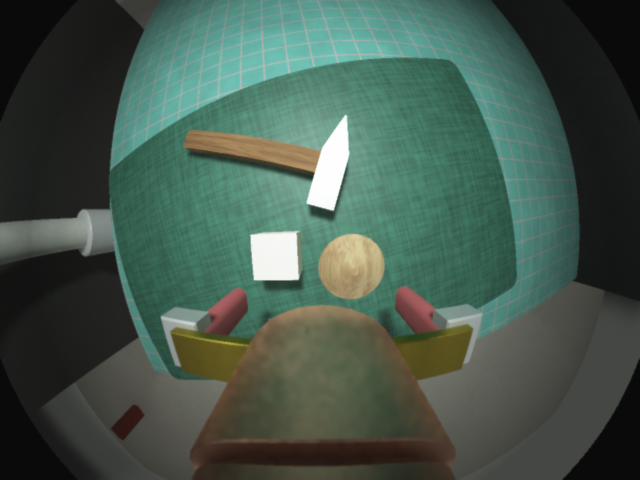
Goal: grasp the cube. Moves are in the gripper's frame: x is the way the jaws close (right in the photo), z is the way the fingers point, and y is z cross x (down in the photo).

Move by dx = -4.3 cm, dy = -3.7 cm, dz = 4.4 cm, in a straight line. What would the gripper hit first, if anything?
Nothing

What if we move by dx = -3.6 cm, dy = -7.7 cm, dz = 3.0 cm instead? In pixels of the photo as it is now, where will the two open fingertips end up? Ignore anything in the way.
(216, 201) and (342, 196)

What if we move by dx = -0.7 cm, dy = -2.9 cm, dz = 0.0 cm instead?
(235, 262) and (388, 261)

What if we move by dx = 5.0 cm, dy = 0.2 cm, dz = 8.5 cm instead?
(318, 276) and (410, 273)

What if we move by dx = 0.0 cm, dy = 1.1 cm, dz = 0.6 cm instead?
(251, 311) and (391, 309)
